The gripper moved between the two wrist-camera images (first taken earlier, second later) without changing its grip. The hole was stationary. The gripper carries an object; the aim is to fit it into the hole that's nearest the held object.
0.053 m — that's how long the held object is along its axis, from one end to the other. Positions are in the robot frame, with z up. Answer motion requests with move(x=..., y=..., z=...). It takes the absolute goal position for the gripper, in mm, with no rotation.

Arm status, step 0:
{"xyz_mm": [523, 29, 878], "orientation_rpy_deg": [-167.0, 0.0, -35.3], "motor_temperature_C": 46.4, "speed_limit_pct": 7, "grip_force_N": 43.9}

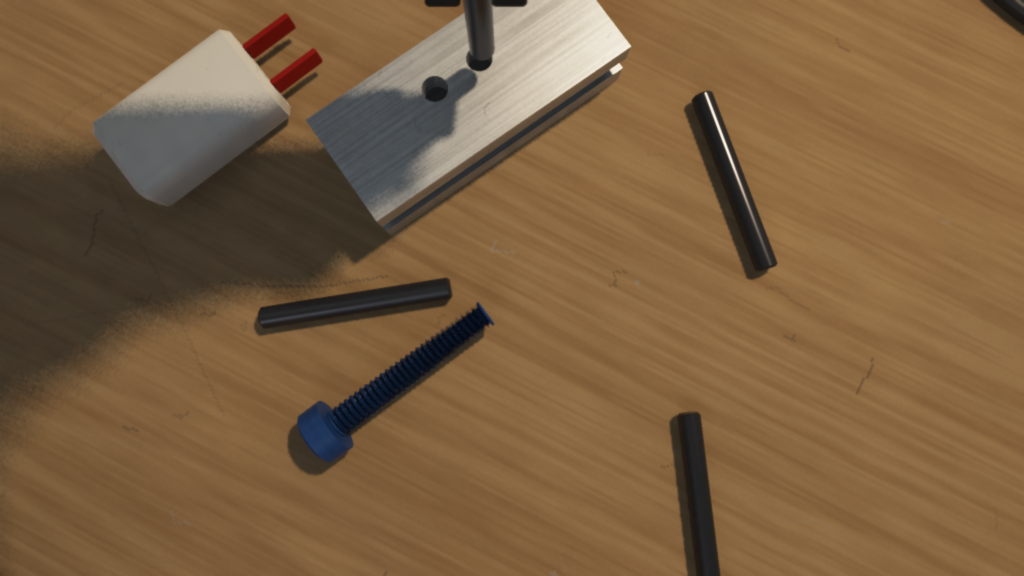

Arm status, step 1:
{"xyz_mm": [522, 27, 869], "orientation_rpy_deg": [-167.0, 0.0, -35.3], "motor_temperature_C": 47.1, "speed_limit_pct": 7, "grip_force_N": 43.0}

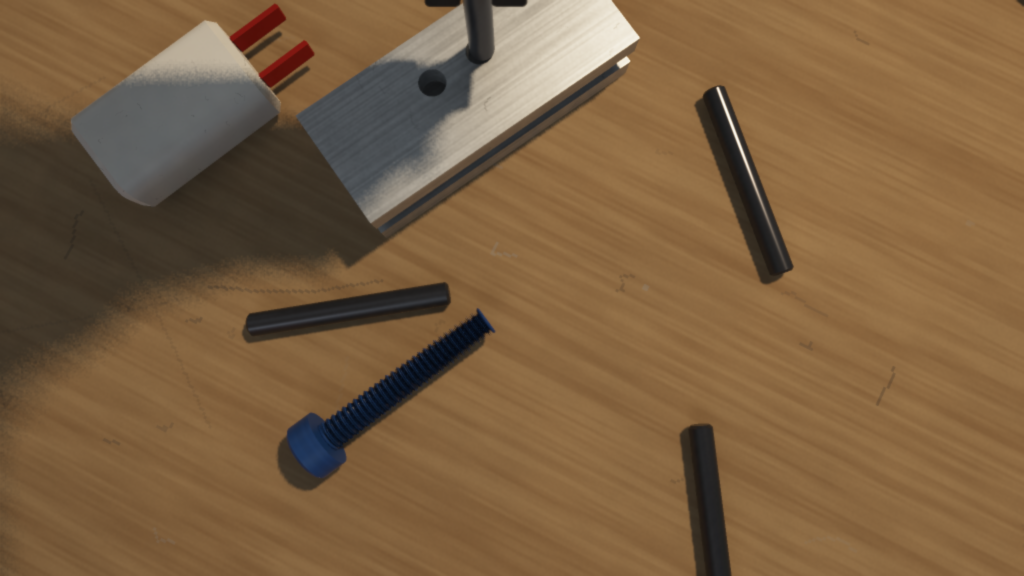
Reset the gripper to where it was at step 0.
move(x=523, y=29, z=878)
